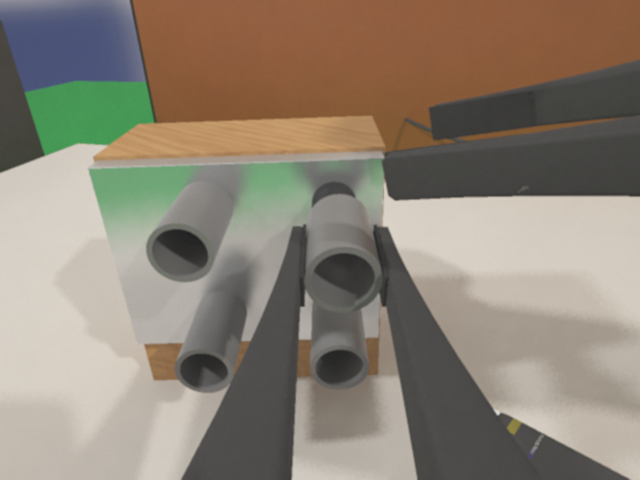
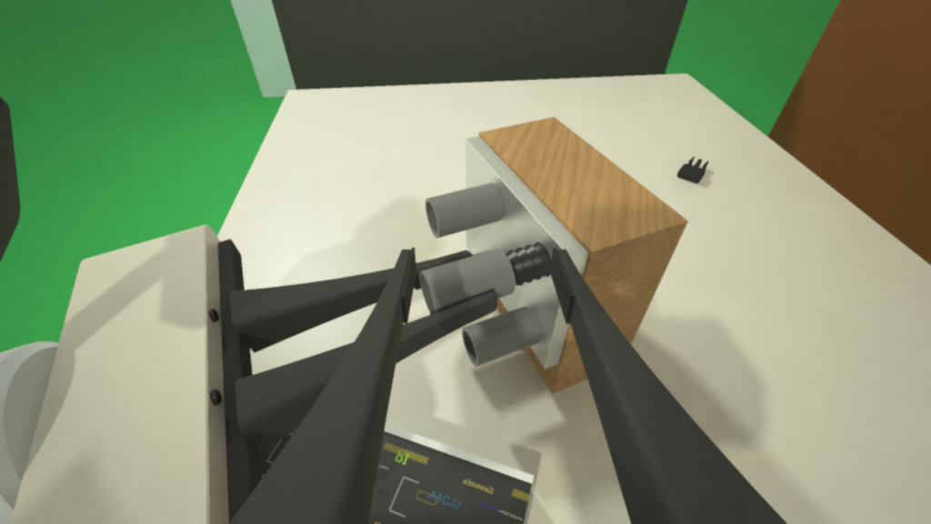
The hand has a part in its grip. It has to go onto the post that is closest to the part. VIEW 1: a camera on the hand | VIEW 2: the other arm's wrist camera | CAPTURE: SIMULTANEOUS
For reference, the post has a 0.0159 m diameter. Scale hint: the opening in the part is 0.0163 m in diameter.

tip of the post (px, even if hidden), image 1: (335, 223)
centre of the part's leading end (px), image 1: (338, 222)
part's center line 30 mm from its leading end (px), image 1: (342, 272)
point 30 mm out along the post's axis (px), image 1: (338, 272)
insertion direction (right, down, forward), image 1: [0.00, -0.47, 0.88]
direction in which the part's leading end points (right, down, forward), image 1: [0.00, -0.47, 0.88]
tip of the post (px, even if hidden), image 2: (506, 270)
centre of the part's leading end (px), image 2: (504, 271)
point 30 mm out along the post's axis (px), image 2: (440, 291)
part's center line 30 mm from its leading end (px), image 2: (437, 292)
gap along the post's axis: 1.7 mm
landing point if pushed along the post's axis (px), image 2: (508, 270)
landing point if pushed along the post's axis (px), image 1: (338, 220)
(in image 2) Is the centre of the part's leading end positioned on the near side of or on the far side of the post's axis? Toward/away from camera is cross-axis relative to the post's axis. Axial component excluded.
near side
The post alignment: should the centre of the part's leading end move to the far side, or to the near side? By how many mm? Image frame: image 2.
far side, 1.5 mm
